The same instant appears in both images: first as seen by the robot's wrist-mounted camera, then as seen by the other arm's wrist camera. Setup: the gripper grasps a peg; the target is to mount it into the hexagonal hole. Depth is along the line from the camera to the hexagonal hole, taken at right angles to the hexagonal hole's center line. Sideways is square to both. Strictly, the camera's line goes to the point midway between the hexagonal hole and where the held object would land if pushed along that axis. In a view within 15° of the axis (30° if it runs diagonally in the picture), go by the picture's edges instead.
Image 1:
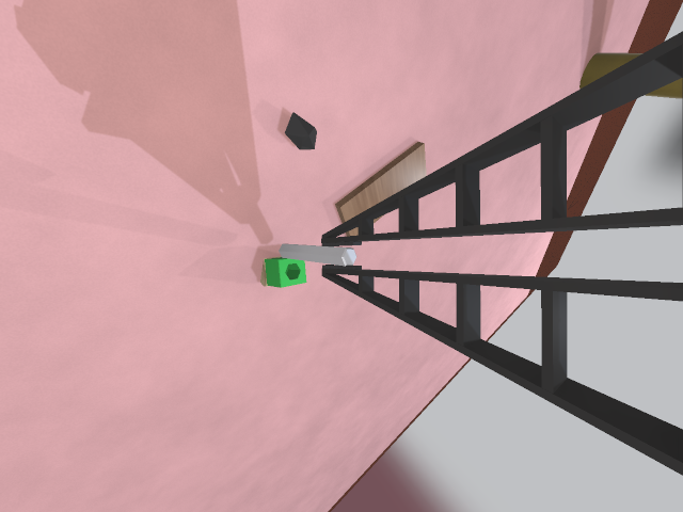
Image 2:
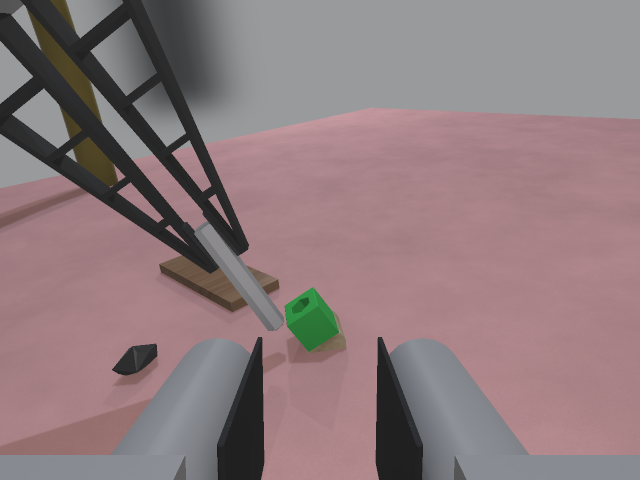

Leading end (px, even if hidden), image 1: (285, 250)
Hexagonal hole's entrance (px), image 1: (293, 271)
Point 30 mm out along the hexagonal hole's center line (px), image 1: (321, 273)
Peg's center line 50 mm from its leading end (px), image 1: (336, 255)
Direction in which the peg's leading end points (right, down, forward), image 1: [-0.65, -0.06, 0.75]
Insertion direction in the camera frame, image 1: [-0.65, 0.00, 0.76]
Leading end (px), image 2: (277, 325)
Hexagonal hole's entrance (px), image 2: (300, 305)
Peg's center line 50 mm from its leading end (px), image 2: (216, 244)
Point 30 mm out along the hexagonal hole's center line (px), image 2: (263, 260)
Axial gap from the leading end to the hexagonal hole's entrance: 0 mm
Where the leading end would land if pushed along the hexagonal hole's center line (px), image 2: (277, 325)
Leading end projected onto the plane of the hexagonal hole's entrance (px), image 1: (284, 250)
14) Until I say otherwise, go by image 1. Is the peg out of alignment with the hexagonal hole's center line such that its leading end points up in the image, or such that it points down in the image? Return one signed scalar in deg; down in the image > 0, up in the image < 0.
-4
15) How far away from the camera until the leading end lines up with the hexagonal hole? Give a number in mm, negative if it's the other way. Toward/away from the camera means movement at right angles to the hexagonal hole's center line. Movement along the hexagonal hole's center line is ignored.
6
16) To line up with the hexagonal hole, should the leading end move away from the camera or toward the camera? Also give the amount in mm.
Away, 6 mm
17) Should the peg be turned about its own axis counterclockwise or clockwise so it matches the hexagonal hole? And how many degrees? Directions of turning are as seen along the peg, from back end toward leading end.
Counterclockwise, 6°
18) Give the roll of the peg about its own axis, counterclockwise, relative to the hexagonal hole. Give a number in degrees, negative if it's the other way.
-6
